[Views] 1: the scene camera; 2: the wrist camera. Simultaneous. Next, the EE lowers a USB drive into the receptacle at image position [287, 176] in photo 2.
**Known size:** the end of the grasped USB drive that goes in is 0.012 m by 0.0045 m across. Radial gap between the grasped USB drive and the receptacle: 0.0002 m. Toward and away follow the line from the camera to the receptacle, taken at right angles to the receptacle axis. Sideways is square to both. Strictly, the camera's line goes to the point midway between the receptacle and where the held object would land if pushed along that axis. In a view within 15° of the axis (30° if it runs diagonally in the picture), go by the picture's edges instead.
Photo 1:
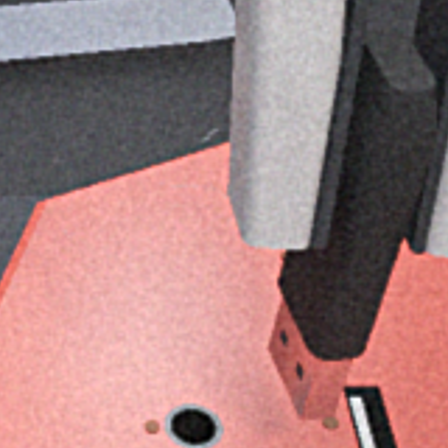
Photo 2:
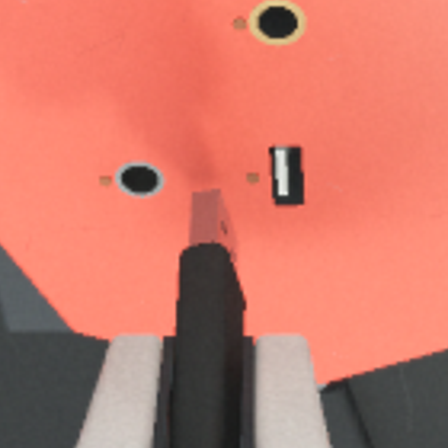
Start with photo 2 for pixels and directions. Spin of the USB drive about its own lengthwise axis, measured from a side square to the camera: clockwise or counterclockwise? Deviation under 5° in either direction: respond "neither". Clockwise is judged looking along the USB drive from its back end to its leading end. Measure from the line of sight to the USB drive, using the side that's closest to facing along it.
Counterclockwise

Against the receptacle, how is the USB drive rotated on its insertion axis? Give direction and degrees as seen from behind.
Anticlockwise 9.6°

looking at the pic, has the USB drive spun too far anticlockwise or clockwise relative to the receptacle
anticlockwise

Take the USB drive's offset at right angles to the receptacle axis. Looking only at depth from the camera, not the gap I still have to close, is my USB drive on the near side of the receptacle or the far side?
It's on the far side.

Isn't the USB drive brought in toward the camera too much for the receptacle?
No

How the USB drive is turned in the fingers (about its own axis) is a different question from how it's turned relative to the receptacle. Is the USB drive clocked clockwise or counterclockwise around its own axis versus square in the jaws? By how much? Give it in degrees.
Counterclockwise, 12.9°

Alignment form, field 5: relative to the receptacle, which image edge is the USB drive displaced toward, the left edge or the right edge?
Left edge

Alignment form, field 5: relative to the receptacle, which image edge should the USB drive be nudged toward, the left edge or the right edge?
Right edge
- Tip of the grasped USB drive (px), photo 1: (300, 382)
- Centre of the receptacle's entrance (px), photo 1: (371, 423)
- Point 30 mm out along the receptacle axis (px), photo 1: (422, 258)
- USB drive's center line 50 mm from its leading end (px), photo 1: (396, 69)
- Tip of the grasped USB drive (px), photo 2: (215, 217)
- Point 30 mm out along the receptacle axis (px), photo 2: (282, 322)
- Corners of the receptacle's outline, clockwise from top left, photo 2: (268, 146), (301, 145), (305, 205), (273, 206)
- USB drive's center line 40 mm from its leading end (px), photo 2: (207, 431)
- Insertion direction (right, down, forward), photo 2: [0.03, -0.70, 0.71]
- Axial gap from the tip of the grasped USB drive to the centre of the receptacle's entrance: 8.6 mm
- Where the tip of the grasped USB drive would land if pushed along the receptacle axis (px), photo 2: (218, 179)
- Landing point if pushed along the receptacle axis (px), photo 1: (288, 426)
